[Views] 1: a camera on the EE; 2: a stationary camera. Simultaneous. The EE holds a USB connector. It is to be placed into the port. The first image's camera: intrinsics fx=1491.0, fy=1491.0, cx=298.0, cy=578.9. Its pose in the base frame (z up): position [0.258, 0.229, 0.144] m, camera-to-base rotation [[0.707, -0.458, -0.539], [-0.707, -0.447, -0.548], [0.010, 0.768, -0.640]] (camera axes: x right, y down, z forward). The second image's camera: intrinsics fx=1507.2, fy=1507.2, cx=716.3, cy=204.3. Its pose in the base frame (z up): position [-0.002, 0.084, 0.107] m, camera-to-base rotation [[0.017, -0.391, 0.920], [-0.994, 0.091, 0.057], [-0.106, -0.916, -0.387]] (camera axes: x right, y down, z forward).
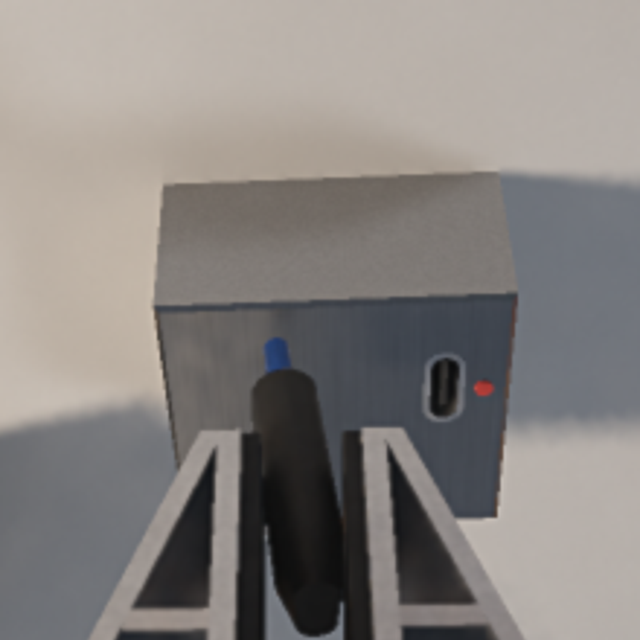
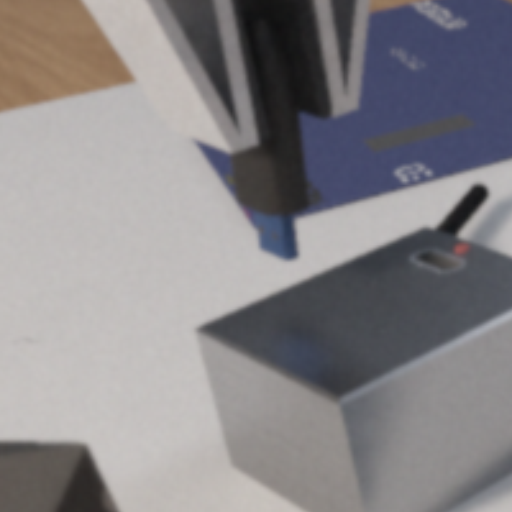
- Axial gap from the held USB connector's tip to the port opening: 6.2 mm
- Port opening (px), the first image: x=444, y=388
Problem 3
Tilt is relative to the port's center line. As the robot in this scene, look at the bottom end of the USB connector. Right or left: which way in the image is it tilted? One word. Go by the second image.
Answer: left
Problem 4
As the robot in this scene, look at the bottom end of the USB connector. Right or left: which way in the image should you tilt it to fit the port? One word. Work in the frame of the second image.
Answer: right
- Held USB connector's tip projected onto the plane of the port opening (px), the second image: x=289, y=294
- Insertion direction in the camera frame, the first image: [-0.01, -0.77, 0.64]
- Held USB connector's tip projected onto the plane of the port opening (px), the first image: x=276, y=327
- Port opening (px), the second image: x=437, y=260
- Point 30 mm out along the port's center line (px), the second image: x=397, y=57
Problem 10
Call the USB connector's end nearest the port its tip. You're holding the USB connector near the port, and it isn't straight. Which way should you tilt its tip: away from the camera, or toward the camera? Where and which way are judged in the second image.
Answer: away
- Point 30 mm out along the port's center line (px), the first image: x=466, y=597
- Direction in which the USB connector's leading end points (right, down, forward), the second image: [0.03, 0.95, 0.32]
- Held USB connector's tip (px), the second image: x=279, y=253
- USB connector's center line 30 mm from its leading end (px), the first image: x=313, y=587
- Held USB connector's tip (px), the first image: x=276, y=366
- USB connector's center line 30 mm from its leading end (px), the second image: x=252, y=36
